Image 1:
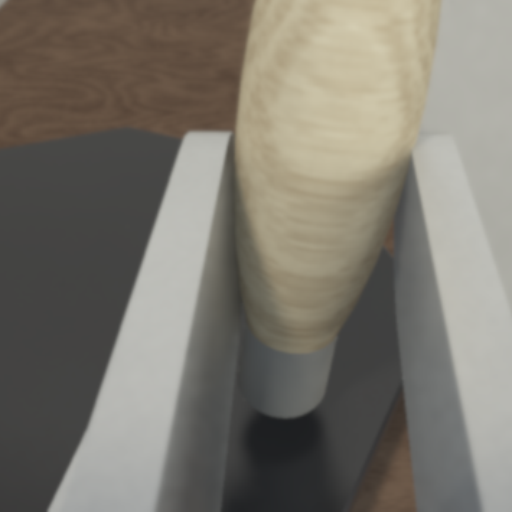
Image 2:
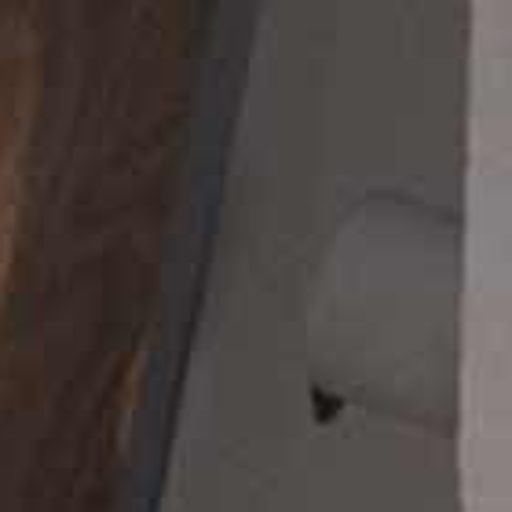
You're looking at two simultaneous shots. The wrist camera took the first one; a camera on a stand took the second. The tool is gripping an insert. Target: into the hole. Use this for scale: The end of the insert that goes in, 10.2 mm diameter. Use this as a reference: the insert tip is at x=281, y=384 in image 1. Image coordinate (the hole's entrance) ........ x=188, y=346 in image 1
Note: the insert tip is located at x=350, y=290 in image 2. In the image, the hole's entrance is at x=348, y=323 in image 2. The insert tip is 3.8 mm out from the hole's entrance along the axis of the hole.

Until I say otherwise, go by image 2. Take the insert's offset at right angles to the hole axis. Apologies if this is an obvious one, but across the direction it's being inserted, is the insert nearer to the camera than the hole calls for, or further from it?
nearer

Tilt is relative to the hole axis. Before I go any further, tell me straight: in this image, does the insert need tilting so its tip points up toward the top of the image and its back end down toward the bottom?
No

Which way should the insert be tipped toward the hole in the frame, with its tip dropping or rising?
dropping

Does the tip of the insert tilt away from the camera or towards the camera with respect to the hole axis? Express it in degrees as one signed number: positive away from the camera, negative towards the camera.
8

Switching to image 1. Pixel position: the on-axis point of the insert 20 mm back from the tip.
x=305, y=249

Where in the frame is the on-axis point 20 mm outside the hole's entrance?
x=175, y=217

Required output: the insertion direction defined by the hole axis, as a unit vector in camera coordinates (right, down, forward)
[-0.01, 0.86, 0.51]

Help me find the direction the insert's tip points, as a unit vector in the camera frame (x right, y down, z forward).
[-0.15, 0.83, 0.53]

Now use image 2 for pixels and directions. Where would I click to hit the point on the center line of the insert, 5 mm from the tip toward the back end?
x=442, y=319

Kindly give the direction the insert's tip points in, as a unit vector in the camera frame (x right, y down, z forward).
[-0.87, -0.33, 0.36]

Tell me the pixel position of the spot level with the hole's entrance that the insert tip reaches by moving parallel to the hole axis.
x=277, y=270

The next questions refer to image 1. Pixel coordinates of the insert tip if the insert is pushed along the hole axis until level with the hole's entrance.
x=281, y=407

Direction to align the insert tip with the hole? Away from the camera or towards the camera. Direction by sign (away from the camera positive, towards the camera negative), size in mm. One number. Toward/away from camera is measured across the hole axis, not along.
11.7

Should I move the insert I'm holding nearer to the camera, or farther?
I should move it farther.
